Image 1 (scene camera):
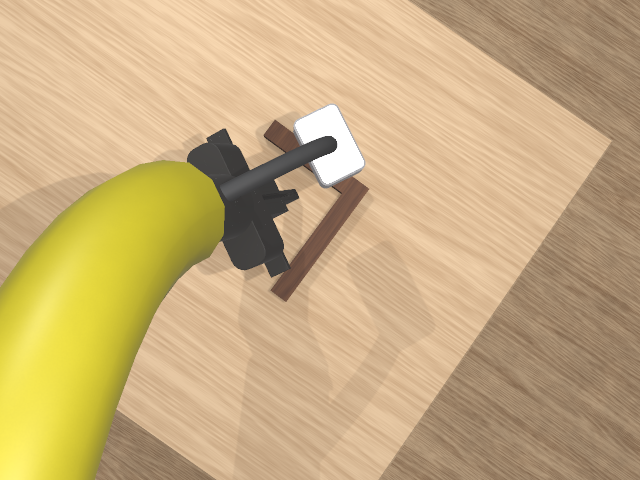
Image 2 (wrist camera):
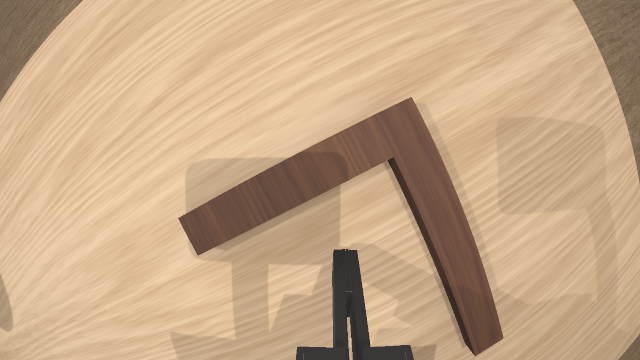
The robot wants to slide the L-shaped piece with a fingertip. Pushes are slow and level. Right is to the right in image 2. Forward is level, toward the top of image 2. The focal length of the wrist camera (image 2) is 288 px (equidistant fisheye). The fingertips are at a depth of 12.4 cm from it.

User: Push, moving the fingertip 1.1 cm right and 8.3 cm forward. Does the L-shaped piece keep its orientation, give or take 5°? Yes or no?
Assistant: No

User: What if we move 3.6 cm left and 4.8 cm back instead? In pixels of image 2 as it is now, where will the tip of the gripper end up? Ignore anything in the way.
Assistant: [269, 346]
